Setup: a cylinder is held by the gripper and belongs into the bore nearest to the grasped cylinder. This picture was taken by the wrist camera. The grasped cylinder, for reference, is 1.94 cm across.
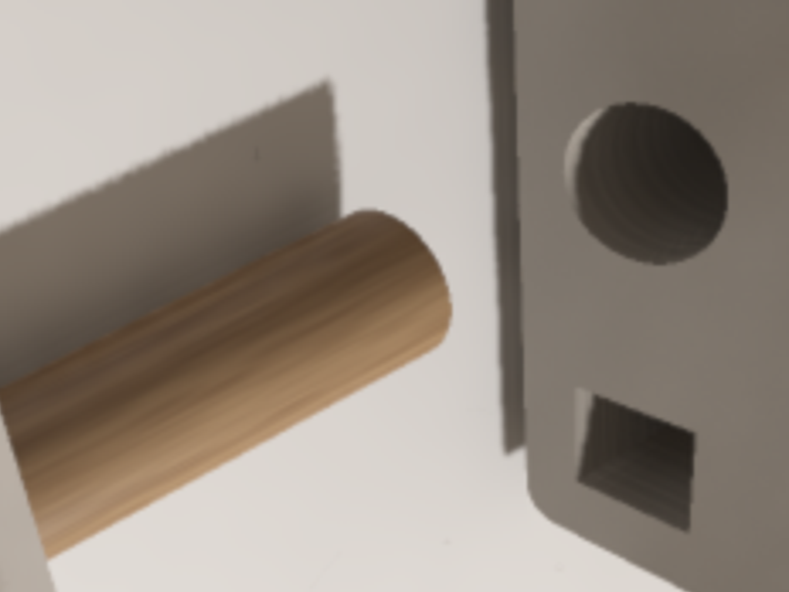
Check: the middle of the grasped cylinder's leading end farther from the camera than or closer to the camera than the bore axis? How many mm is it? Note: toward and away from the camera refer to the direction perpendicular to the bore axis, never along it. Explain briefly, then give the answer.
Tip at (387, 283), bore at (640, 185)
Gap along the axis ≈ 26.7 mm
Pushed straight in, it lands at (550, 198)
Its miss has a component of 83.0 px farther from the camera
Scale that way ≈ 6.88 px/mm
Offset = 83.0 / 6.88 = 12.1 mm
Answer: farther, 12.1 mm
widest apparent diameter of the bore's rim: 176 px
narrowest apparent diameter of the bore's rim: 149 px
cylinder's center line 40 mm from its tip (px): (114, 426)
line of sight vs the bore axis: 43 deg
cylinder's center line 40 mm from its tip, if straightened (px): (114, 426)
